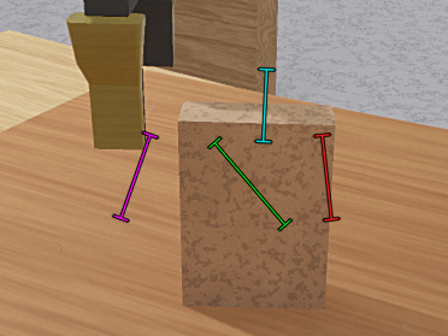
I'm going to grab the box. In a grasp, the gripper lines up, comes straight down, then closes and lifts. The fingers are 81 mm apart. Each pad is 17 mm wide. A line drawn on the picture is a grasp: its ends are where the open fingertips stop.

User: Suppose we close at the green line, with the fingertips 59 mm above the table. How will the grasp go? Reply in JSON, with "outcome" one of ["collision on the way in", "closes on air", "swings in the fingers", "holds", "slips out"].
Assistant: {"outcome": "holds"}
